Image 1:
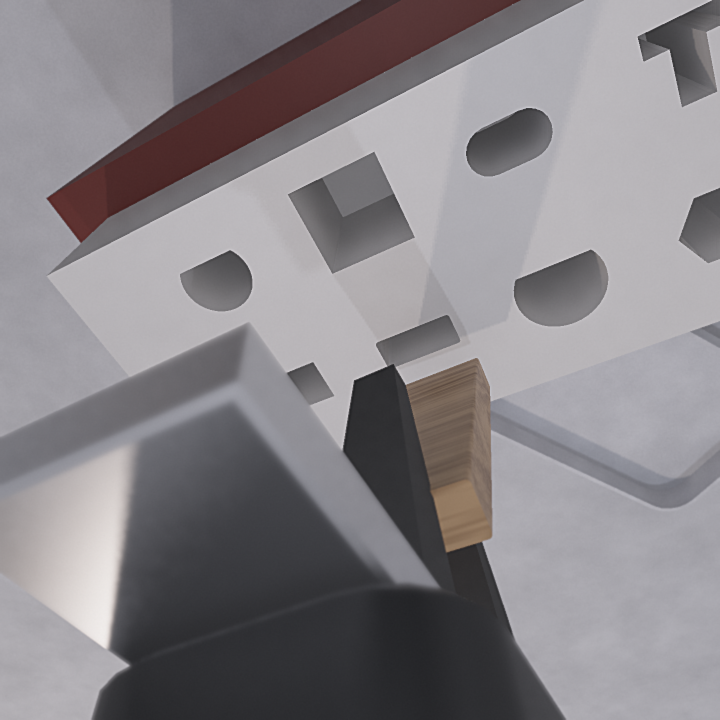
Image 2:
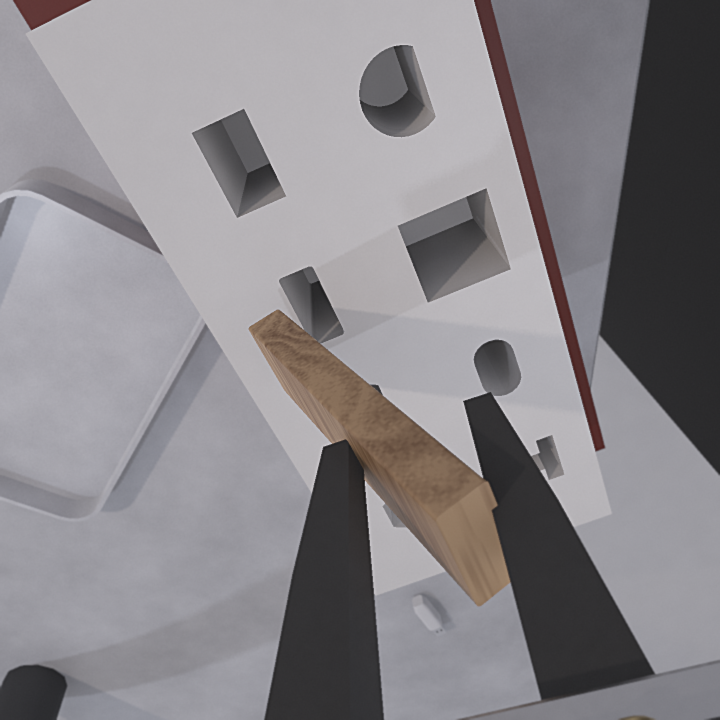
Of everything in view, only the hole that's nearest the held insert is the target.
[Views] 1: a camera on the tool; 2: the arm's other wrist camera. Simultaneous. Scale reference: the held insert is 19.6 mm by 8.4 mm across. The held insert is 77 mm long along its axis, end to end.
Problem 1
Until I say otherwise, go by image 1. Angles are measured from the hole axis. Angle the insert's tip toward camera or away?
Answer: toward

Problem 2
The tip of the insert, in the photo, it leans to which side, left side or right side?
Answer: right

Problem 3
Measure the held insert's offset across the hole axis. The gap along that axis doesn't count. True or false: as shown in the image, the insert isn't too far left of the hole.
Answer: True

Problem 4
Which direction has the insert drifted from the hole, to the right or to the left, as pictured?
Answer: It has drifted to the right.

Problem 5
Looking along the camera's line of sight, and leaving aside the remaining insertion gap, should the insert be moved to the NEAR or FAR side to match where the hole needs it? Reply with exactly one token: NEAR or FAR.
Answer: NEAR

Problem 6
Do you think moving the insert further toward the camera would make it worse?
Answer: No
